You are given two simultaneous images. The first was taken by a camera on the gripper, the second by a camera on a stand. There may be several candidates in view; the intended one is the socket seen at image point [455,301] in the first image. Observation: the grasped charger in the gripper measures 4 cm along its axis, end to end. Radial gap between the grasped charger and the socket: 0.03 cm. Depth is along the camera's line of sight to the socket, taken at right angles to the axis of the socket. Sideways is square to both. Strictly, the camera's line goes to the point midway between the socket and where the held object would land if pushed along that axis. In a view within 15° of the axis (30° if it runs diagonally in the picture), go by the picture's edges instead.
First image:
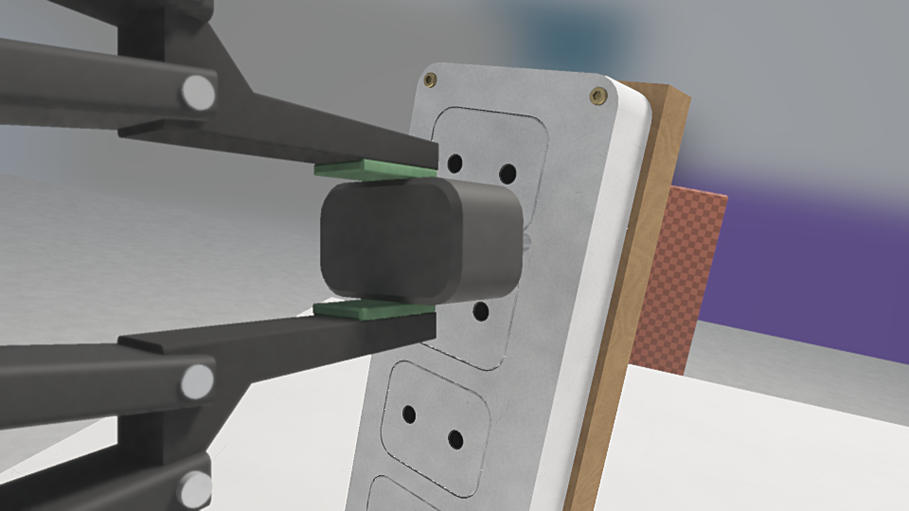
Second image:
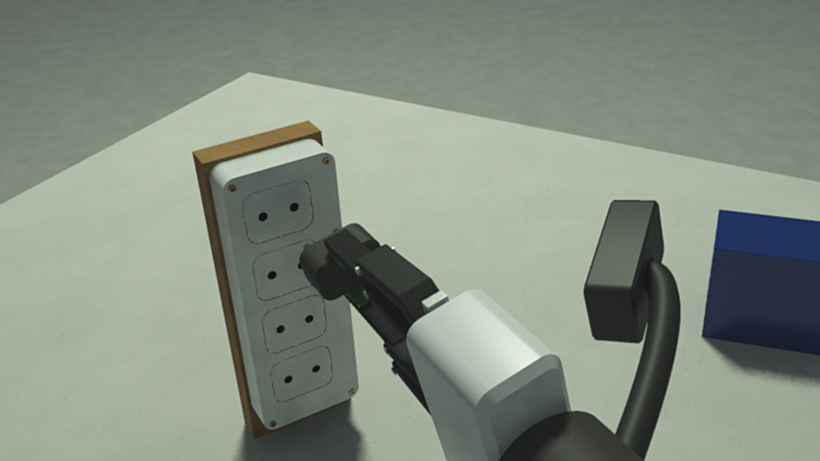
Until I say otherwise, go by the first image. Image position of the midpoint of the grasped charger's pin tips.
[492, 242]

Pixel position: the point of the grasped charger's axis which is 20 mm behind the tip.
[442, 241]

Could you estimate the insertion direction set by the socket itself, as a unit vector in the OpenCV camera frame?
[0.62, -0.01, 0.78]

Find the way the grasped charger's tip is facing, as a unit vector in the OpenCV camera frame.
[0.62, -0.01, 0.78]

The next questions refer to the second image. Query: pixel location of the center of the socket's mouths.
[287, 270]

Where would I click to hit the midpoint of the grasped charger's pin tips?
[321, 238]

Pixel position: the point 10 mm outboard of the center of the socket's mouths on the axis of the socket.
[294, 278]

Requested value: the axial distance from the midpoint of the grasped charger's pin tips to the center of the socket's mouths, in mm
13

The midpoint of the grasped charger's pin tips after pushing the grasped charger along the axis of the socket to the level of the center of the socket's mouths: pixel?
[311, 228]

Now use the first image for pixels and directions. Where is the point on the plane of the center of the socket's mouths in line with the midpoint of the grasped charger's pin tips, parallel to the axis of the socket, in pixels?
[521, 242]

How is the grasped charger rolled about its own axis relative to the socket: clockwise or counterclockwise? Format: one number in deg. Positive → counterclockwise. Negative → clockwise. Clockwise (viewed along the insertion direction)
+12

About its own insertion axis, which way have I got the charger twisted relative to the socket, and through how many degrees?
Counterclockwise, through 12 degrees.

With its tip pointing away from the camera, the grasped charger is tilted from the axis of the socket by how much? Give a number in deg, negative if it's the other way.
0

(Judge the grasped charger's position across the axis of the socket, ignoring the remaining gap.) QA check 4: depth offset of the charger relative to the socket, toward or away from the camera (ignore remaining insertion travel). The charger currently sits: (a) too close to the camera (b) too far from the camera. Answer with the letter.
a
